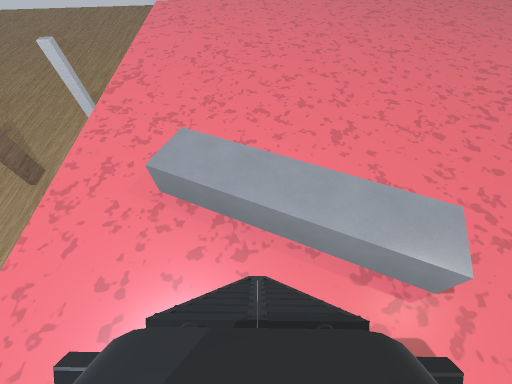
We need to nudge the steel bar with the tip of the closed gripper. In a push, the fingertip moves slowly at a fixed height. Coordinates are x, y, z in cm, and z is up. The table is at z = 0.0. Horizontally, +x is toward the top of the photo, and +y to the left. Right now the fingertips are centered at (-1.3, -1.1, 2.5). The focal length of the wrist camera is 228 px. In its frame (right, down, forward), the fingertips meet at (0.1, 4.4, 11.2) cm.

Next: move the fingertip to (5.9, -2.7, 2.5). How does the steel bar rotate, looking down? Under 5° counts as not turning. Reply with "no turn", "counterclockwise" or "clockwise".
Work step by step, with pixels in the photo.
The push goes from (257, 282) to (280, 173).
In the photo, it goes mostly up.
The center of mass is at (289, 197). Projected to the push's height, it's at (291, 188).
The push's line passes left of the center of mass.
Pushing up, left of the center of mass, turns it clockwise.
Answer: clockwise

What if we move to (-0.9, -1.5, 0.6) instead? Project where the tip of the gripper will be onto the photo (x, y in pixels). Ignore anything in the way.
(264, 285)

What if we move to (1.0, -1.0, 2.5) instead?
(255, 239)
